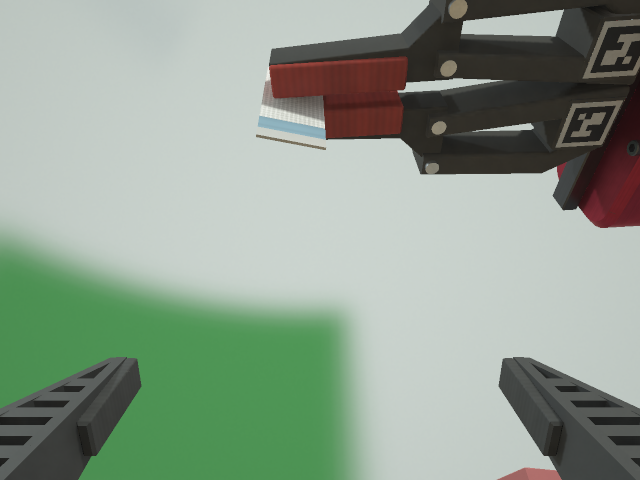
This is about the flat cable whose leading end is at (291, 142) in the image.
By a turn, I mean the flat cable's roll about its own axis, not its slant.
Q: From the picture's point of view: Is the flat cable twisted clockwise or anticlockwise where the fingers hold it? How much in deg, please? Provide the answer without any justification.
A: 16° clockwise

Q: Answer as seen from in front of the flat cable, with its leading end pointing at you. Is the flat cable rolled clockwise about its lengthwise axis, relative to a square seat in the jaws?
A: yes

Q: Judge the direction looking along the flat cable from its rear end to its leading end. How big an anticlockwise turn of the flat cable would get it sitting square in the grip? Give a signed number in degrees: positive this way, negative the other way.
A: -16
